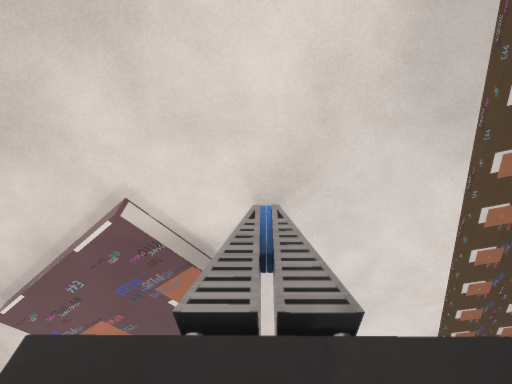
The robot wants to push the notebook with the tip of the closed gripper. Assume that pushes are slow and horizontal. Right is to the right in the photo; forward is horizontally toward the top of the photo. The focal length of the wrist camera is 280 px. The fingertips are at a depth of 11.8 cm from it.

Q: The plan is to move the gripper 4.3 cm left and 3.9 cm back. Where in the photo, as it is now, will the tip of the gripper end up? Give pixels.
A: [179, 271]

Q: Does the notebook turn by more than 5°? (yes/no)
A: no
